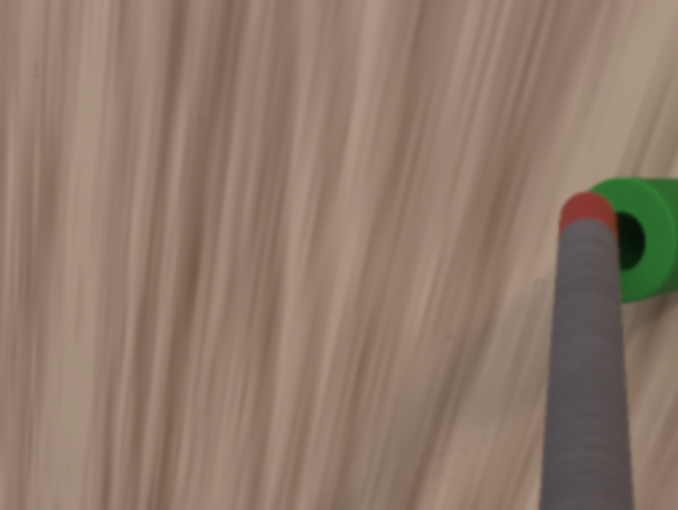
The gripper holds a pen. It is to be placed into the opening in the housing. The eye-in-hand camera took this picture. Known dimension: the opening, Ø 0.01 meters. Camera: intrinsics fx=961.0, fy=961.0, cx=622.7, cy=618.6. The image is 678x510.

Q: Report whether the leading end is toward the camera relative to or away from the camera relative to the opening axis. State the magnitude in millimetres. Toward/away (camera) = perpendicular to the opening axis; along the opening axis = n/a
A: away, 2 mm
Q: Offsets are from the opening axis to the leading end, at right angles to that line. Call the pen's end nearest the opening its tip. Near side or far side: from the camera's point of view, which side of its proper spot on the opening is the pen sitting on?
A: Far side
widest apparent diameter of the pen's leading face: 46 px
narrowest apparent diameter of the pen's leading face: 44 px
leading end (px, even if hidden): (587, 219)
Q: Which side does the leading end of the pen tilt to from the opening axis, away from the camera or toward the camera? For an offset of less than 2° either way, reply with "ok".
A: away
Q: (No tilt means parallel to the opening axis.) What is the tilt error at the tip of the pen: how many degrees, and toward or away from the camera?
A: 23.7° away from the camera
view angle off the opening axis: 23.8°
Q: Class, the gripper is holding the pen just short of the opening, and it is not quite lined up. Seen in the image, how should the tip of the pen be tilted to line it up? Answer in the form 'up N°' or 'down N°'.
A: down 18.3°
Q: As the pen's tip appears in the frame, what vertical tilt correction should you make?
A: Tip tilted down
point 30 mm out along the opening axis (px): (538, 251)
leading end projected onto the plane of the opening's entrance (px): (606, 218)
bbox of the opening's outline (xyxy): [593, 211, 645, 272]
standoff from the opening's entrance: 8 mm
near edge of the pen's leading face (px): (609, 214)
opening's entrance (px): (619, 241)
